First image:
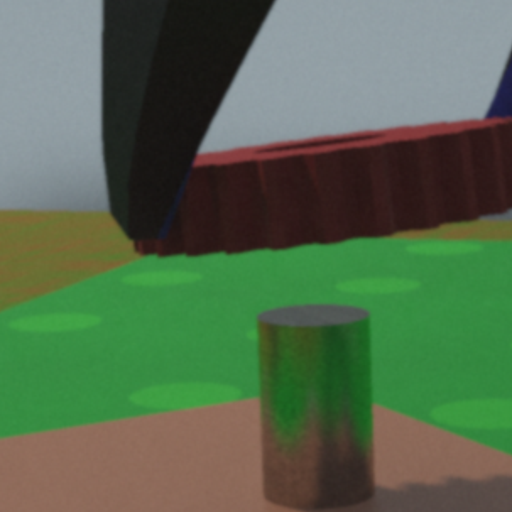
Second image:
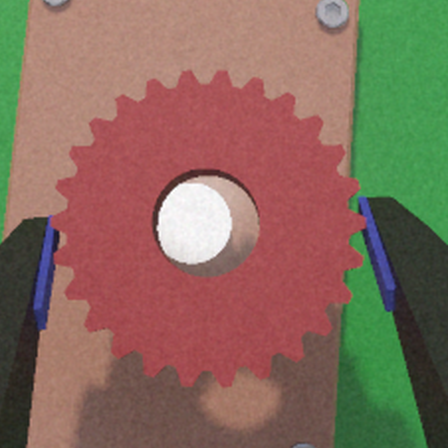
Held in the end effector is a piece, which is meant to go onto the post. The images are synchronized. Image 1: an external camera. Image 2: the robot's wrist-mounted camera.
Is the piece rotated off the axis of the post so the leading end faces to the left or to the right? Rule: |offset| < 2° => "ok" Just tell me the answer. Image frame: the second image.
Right
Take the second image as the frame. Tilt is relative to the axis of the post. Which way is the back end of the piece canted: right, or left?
It's canted left.
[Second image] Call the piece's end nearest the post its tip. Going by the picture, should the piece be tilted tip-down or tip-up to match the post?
tip-up
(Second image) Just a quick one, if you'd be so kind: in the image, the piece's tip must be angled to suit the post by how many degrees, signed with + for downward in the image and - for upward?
-6°
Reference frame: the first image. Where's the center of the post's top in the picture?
[313, 314]
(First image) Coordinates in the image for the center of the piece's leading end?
[331, 225]
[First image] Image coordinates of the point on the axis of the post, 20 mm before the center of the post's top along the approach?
[307, 150]
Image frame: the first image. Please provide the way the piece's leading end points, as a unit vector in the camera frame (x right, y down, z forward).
[0.13, 0.99, 0.06]
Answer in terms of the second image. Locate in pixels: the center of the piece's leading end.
[208, 226]
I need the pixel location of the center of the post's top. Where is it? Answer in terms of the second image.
[191, 222]
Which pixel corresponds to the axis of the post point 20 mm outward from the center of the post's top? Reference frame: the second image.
[189, 226]
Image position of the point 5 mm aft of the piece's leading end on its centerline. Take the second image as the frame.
[206, 224]
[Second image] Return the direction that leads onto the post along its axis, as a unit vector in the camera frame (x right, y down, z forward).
[0.07, 0.16, 0.98]
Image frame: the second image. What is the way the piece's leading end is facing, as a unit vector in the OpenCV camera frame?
[0.11, 0.26, 0.96]
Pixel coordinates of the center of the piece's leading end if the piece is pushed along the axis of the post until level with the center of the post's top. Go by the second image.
[208, 224]
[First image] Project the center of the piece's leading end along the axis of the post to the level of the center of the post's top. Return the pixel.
[334, 311]
